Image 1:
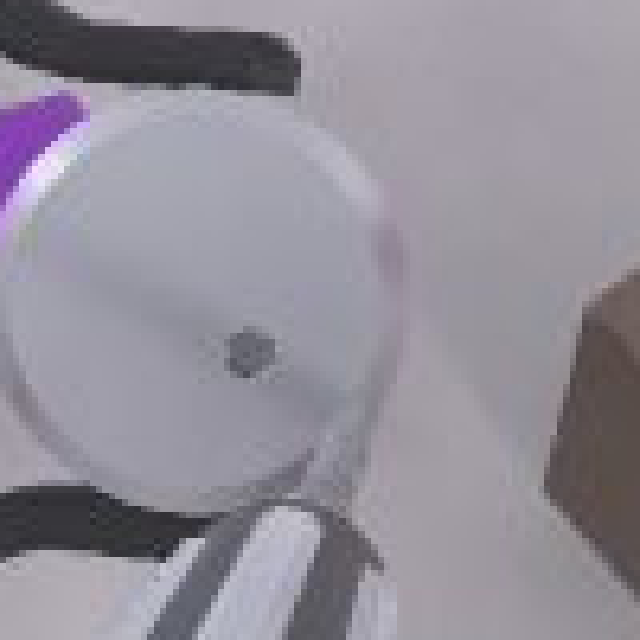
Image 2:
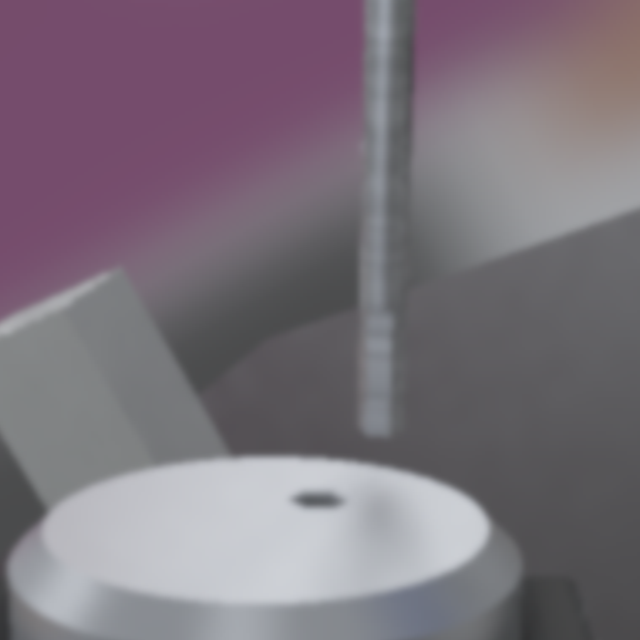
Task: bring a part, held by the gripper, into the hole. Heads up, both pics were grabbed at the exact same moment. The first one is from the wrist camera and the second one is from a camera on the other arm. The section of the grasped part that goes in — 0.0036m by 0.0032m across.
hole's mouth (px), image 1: [248, 353]
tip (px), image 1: [354, 425]
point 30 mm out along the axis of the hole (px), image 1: [232, 387]
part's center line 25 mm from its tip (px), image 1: [339, 463]
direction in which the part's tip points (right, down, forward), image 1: [0.10, -0.05, 0.99]
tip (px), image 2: [380, 431]
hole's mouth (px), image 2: [319, 499]
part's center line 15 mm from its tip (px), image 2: [385, 241]
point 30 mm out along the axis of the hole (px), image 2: [320, 76]
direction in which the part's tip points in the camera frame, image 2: [-0.01, 0.96, 0.26]
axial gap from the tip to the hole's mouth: 3 mm
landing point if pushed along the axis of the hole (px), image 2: [380, 463]
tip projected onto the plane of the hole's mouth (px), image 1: [354, 421]
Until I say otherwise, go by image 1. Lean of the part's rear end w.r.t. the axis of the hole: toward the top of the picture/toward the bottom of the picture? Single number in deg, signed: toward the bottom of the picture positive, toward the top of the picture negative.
0
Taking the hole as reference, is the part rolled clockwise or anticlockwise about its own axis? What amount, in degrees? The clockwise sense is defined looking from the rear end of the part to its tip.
Can't tell exactly from this view: somewhere between 34° clockwise and 1° clockwise. A closer look or another angle would help.
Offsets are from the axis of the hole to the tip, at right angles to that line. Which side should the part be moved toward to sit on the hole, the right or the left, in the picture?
left
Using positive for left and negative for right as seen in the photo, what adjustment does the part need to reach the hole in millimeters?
+9 mm
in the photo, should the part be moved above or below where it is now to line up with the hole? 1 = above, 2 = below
1
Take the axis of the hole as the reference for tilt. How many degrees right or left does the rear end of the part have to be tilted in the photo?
2° right.
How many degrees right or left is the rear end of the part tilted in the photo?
2° left.
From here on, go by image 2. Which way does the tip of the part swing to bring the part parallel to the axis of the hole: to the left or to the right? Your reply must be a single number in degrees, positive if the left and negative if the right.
-1
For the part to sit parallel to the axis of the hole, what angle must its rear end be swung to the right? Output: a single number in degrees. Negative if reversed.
-1
